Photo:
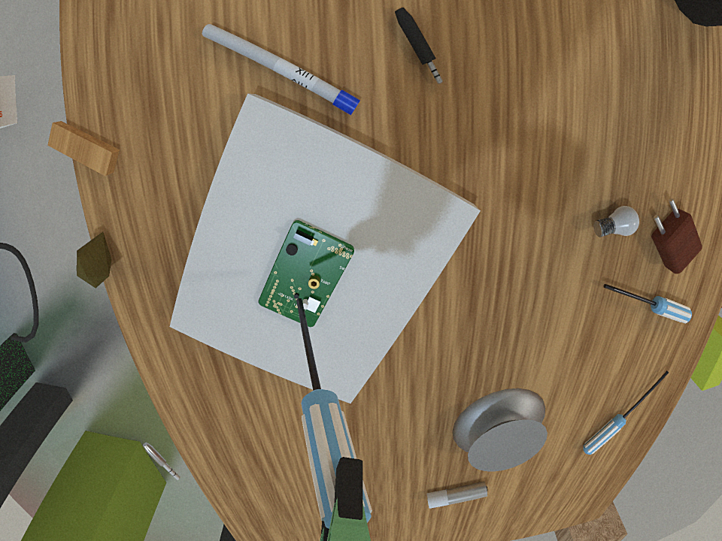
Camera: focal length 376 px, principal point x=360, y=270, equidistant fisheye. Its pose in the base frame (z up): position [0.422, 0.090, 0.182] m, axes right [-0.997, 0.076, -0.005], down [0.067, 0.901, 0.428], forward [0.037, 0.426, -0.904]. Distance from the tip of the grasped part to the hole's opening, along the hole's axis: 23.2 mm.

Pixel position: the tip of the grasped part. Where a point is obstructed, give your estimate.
x=299, y=300

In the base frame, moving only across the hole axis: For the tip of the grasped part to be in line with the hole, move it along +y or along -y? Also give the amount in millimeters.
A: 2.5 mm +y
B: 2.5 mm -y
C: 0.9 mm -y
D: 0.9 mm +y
A

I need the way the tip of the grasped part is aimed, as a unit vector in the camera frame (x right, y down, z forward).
[-0.24, -0.51, 0.83]

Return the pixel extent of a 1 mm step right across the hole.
1.7

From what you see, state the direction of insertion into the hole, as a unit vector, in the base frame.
[0.00, 0.00, -1.00]

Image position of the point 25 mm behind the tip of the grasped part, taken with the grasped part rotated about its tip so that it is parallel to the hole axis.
x=291, y=325

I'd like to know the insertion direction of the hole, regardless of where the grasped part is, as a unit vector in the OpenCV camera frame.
[0.00, -0.43, 0.90]

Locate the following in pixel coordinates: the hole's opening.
x=313, y=283

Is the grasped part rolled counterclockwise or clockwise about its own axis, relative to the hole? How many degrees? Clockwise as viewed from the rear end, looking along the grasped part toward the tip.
Unclear from this view: somewhere between 0.0° and 47.0° counterclockwise. I'd look again from closer, or from another side.

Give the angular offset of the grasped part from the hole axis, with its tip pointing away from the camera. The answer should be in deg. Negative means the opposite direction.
-1.7

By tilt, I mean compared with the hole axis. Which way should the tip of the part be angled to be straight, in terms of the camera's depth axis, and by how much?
Away from the camera, 1.7°

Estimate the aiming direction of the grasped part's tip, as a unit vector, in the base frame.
[0.23, -0.12, -0.96]

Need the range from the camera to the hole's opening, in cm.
22.4 cm

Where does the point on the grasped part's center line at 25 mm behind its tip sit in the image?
x=304, y=329

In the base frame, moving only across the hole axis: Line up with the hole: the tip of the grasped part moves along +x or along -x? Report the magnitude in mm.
4.8 mm -x

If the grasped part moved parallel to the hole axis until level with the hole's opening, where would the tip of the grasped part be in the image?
x=305, y=280
